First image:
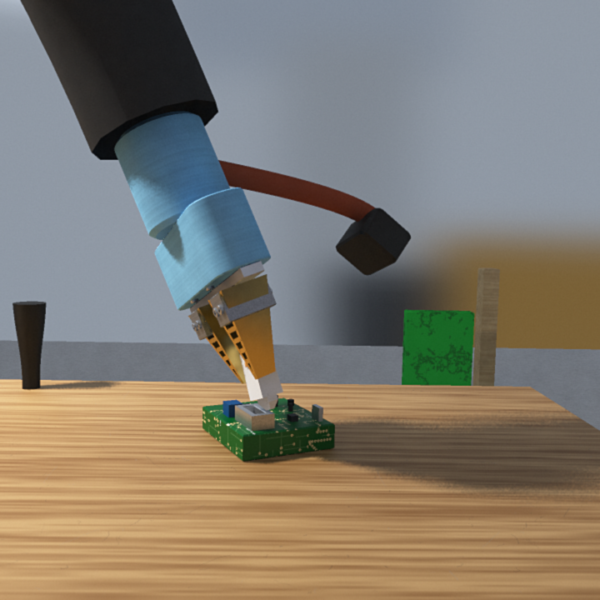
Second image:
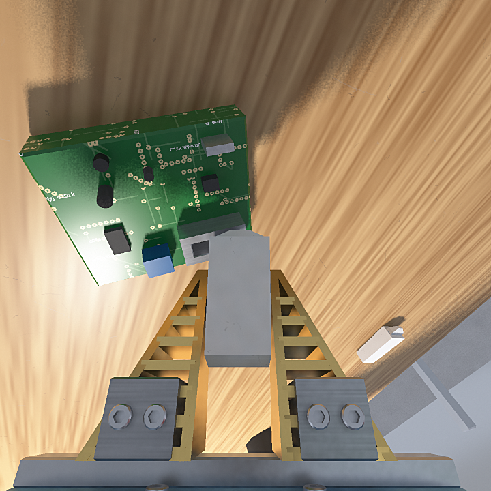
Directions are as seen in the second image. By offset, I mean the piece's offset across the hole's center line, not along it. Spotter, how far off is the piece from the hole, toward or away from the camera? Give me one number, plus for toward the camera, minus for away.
+3.2 mm

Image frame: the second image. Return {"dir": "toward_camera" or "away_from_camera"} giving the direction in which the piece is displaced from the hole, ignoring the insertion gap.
{"dir": "toward_camera"}

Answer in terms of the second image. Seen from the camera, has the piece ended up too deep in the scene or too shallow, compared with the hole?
Too shallow

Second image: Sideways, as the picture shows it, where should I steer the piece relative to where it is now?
Further left

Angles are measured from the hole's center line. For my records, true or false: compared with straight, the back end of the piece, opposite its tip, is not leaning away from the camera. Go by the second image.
False

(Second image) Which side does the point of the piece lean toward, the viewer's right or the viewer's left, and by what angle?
The viewer's right, 20°
